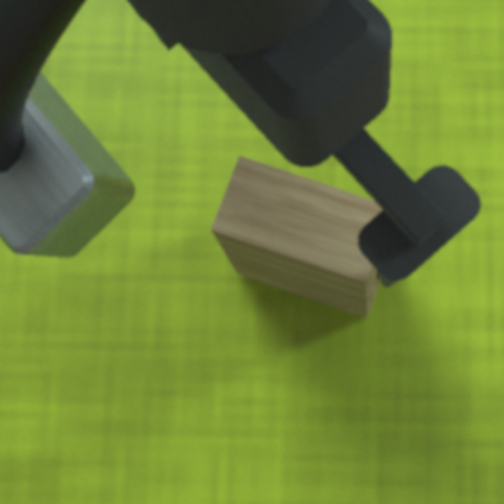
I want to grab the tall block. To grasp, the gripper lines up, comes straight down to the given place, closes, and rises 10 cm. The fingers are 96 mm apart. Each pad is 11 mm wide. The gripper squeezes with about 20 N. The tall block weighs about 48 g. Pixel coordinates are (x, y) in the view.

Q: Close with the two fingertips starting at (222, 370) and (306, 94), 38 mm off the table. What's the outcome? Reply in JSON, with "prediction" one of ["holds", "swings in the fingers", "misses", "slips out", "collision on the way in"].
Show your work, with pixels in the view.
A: Way in: clear.
The fingers overlap it by 28 mm from their tips.
Width at the pads: 24 mm
Once gripped, the pads press on it head-on.
Weight: about 48 g
Center of mass: (308, 243), 14 mm horizontally from the middle of where it's gripped
The pads can hold that.
Answer: {"prediction": "holds"}
